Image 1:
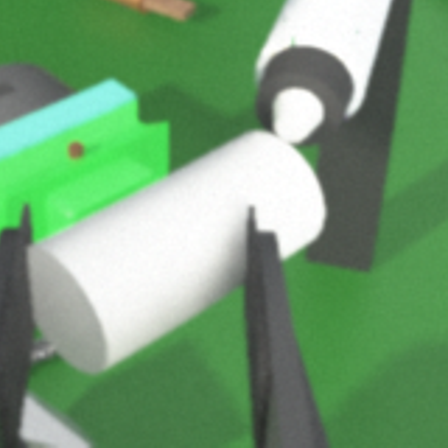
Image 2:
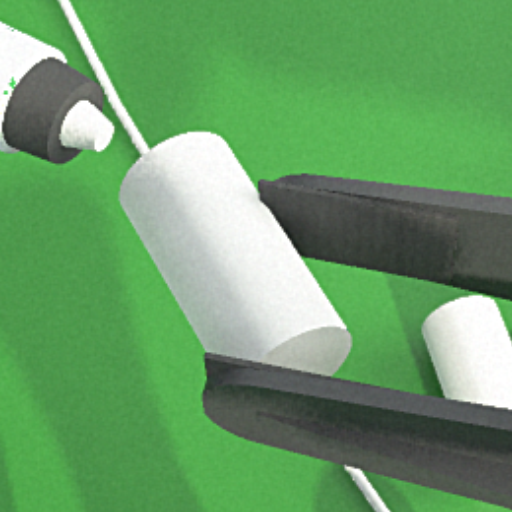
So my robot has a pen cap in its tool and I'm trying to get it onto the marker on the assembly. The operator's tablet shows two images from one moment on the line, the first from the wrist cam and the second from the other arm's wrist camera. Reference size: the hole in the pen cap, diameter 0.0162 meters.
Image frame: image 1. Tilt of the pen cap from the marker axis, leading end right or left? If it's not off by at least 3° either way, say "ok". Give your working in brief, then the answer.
Leading end at x=276, y=188
30 mm back along its center line: x=112, y=283
If it were straight, that would be at x=218, y=332
The difference has a component of 118.4 px left
At about 8.08 px/mm, that's 118.4 / 8.08 = 14.7 mm
Its back end leans asin(14.7 / 30) = 29° that way, so its leading end points right
So: Right
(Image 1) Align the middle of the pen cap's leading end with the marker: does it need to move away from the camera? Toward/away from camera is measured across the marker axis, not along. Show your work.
Image 1: leading end at x=276, y=188, marker at x=290, y=129
Image 2: leading end at x=174, y=174, marker at x=104, y=137
Let g be the gap along the axis, d the offset away from image 1's camera, and s the offset to the right in image 1
s ≈ 1.2 mm
In image 1 it looks 8.7 mm out along the axis: 0.6 g + 0.8 d = 8.7
In image 2 it looks 11.8 mm out along the axis: 0.9 g + 0.32 d + 0.29 s = 11.8
Solving: g = 12.1 mm, d = 1.8 mm
So: No
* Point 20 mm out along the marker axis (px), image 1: x=258, y=210
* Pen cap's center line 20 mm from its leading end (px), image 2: x=234, y=272
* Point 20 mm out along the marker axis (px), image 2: x=214, y=192
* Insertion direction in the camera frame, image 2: [-0.87, -0.40, 0.28]
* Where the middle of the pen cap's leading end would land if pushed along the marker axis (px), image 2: x=108, y=141
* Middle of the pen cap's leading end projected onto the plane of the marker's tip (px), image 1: x=294, y=141
